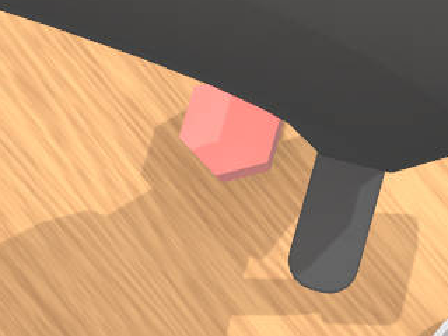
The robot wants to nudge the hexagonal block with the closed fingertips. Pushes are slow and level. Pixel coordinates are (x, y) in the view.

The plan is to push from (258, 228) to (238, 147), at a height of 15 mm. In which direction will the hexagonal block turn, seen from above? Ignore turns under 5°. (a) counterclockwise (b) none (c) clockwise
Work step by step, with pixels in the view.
In the view, it goes mostly up.
The center of mass is at (233, 129).
The push's line passes through the center of mass.
Pushing up, through the center of mass, slides it with almost no turn.
Answer: b
